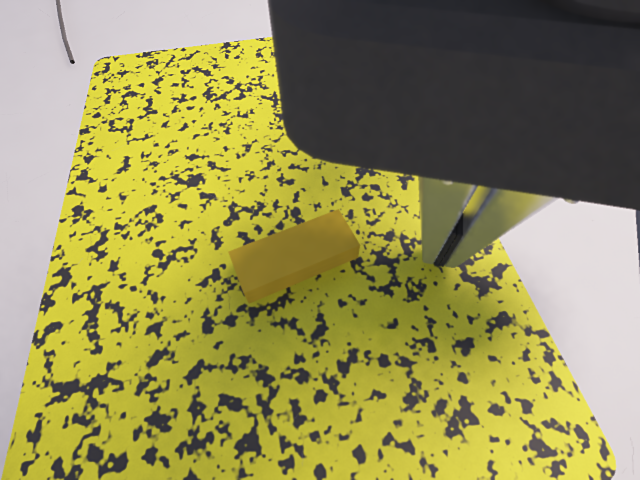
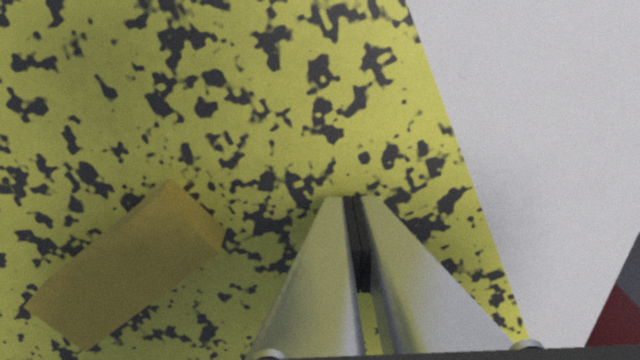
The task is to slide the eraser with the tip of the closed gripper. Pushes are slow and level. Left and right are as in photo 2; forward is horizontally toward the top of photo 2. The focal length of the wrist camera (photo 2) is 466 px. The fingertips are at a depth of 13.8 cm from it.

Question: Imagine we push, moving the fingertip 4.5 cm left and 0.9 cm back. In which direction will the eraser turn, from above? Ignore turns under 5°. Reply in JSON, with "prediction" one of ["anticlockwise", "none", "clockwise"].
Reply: {"prediction": "none"}
